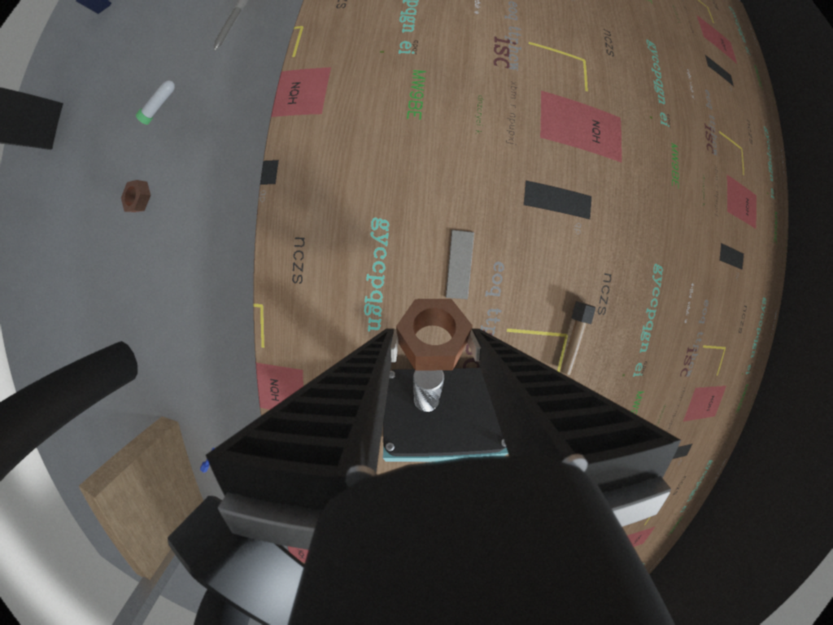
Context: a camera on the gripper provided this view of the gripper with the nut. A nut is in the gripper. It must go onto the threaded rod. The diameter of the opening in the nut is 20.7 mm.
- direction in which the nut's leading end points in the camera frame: [0.00, 0.55, 0.83]
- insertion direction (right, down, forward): [0.00, 0.55, 0.83]

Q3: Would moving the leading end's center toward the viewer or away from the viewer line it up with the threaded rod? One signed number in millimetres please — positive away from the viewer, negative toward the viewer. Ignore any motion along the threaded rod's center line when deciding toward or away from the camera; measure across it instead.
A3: -3

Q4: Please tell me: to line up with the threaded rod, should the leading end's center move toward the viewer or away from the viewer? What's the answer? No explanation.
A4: toward
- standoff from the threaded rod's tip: 41 mm
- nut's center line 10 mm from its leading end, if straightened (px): (433, 333)
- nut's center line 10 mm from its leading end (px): (433, 333)
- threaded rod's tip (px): (428, 376)

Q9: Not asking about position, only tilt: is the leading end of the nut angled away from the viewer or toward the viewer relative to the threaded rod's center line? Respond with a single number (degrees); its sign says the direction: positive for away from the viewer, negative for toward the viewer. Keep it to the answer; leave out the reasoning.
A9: 0
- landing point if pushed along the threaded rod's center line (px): (430, 372)

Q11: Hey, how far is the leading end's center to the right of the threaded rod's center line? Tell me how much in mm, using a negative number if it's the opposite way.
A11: 0
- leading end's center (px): (433, 342)
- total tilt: 0°
